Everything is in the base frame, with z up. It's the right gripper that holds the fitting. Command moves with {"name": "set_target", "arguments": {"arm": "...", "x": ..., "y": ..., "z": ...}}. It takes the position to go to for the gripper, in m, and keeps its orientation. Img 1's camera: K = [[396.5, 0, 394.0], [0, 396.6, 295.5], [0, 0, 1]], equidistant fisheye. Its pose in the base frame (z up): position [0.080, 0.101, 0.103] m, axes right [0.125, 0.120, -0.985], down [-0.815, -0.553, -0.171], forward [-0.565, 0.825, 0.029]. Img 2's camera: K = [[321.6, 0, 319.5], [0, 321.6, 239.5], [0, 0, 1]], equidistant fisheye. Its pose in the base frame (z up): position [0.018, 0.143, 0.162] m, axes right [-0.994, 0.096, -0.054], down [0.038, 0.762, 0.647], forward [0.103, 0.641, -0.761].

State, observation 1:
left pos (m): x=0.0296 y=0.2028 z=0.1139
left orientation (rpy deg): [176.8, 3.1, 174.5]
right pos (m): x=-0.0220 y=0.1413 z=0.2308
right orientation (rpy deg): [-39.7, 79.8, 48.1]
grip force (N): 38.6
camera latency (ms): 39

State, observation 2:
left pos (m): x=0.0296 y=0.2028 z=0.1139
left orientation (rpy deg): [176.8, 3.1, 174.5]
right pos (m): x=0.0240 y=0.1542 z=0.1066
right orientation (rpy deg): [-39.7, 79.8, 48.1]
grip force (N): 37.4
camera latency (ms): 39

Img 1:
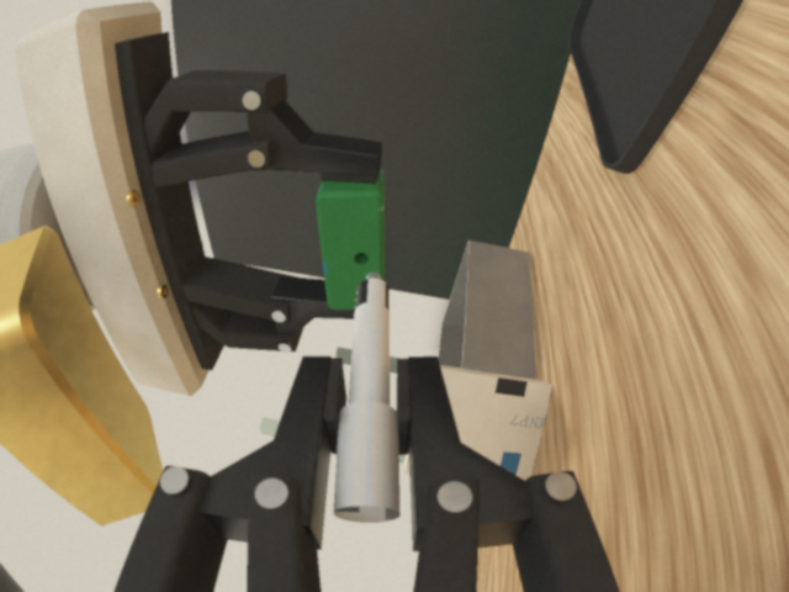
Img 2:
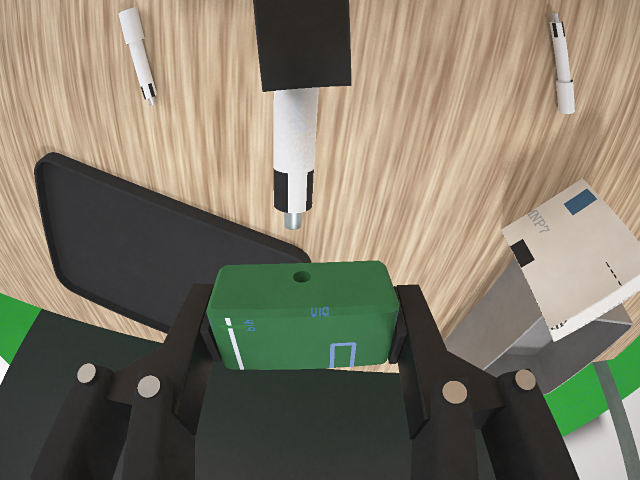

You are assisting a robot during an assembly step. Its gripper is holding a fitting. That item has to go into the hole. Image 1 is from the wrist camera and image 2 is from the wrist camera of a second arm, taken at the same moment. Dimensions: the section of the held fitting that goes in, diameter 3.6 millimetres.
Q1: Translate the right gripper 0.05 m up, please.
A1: {"name": "set_target", "arguments": {"arm": "right", "x": 0.0240, "y": 0.1542, "z": 0.1566}}
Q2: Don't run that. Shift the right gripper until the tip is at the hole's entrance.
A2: {"name": "set_target", "arguments": {"arm": "right", "x": 0.0230, "y": 0.1640, "z": 0.1115}}
